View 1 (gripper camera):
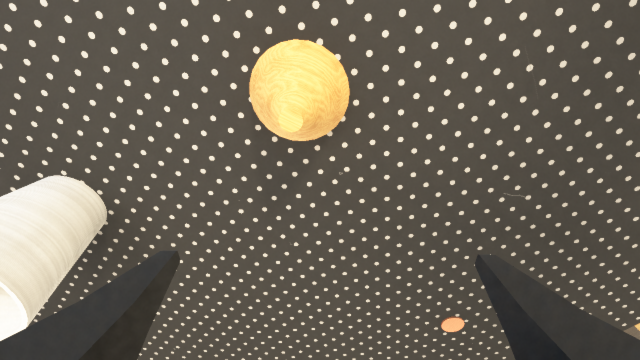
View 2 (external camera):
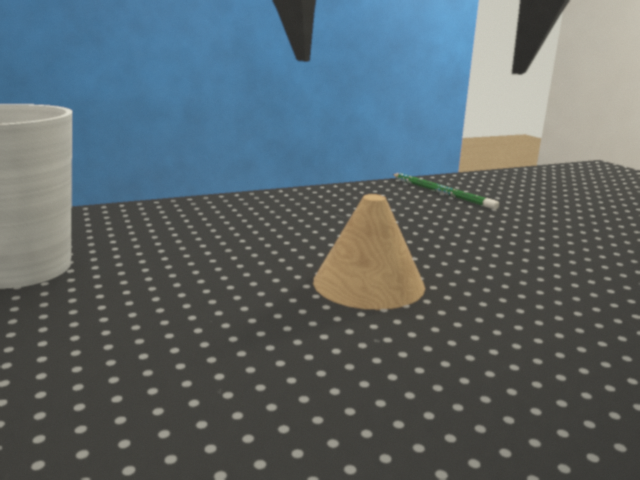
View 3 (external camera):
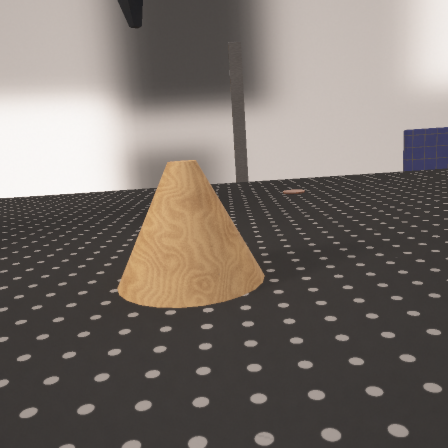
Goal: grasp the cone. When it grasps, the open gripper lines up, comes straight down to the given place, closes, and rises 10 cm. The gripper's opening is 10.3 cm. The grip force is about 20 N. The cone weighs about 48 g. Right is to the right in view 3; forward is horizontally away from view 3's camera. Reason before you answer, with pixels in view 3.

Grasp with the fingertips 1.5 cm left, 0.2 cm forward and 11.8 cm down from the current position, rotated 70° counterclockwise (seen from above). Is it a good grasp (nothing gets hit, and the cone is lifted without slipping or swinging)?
Open fingertips: (78, 255) and (267, 228)
Their height above the table: 1.1 cm
Way in: clear.
Between the pads: nothing. They close 0.2 cm to the side of it.
Answer: No.
